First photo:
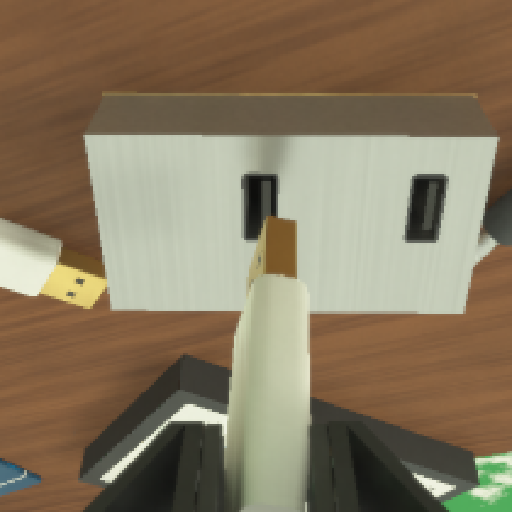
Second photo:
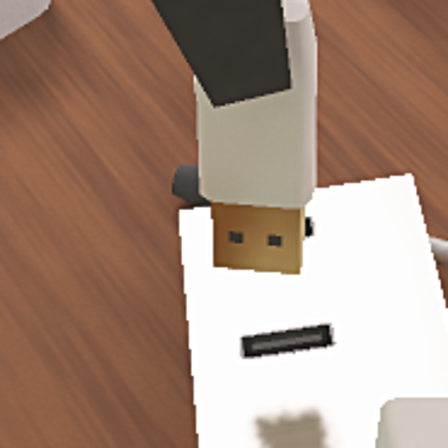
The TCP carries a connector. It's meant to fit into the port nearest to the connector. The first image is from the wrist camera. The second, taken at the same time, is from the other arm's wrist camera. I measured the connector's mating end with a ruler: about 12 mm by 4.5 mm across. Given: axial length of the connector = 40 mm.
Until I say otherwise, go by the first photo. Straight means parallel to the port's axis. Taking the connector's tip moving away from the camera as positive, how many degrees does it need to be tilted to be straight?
7°

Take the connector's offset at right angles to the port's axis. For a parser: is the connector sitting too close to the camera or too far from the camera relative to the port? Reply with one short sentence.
It is too close to the camera.

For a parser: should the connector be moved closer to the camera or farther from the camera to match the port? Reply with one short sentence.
It should be moved farther from the camera.

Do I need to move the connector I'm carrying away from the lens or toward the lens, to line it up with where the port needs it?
I need to move it away from the lens.

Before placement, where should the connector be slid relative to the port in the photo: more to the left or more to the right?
It should be slid more to the left.

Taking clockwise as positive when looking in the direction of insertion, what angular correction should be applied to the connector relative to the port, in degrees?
-14°

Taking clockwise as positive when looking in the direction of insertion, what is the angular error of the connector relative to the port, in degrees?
14°

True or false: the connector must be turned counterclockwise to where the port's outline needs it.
True

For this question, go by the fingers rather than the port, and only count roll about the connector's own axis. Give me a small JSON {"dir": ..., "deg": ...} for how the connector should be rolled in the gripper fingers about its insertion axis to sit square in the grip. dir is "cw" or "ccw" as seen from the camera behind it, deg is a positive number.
{"dir": "ccw", "deg": 14}
